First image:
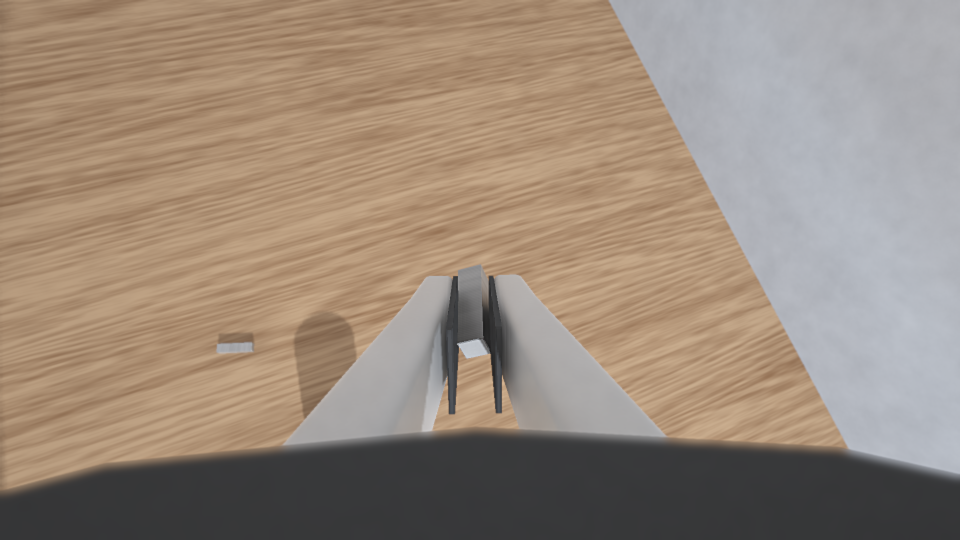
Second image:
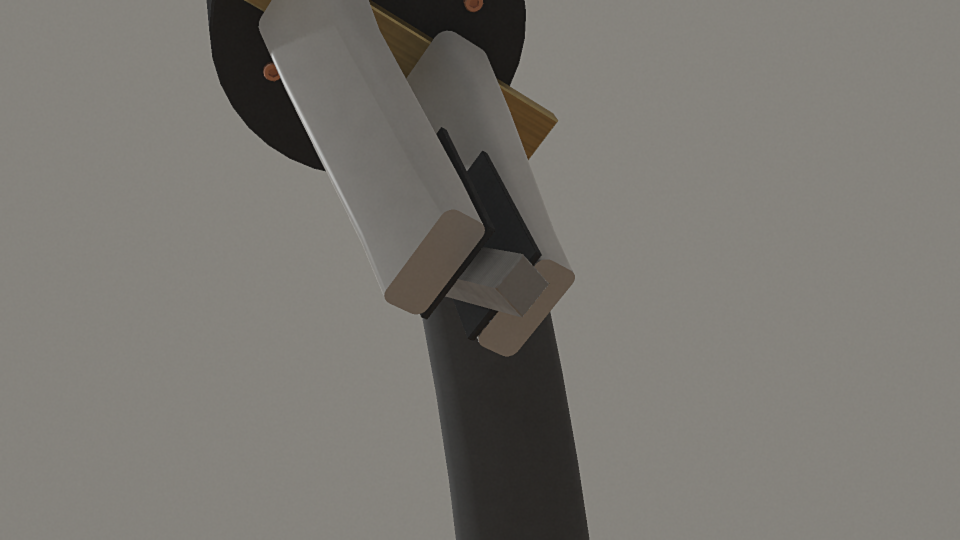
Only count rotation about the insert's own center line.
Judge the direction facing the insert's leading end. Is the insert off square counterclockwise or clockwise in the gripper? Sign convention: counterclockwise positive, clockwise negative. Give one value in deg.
-19
